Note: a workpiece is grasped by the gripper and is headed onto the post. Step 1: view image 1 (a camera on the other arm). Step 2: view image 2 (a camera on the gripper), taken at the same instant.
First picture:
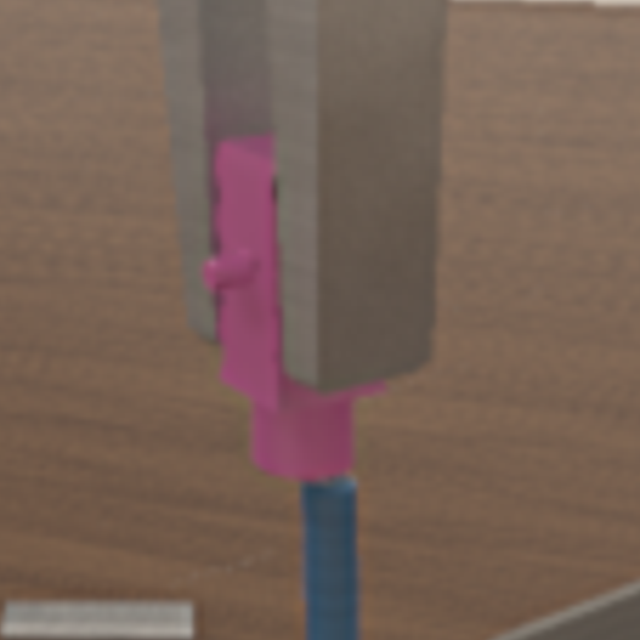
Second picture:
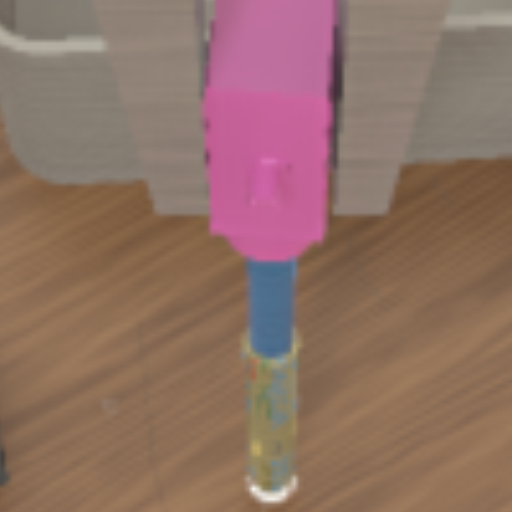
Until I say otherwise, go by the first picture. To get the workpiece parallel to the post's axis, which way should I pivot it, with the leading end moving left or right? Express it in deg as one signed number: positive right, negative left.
+1
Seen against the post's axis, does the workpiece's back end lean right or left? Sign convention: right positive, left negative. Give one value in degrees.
+1
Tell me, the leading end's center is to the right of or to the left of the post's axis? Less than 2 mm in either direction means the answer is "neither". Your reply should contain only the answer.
Left
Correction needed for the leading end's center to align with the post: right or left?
Right
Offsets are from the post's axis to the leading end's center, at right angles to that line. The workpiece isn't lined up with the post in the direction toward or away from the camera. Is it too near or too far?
Too near
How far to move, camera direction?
2.1 mm away from the camera.
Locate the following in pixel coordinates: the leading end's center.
(303, 461)
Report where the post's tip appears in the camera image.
(328, 478)
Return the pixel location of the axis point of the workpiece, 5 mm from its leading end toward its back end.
(302, 422)
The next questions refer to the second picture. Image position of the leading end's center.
(270, 219)
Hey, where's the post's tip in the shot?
(271, 204)
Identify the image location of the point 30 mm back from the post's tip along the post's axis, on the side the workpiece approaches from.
(271, 75)
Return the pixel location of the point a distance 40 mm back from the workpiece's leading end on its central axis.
(272, 32)
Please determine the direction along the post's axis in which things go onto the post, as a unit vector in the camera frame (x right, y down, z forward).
[0.00, 0.30, 0.95]
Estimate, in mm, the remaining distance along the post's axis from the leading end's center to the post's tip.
2.9 mm
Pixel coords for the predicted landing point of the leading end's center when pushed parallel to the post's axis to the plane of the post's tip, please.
(270, 229)
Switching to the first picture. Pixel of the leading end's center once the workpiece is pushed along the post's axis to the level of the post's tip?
(304, 484)
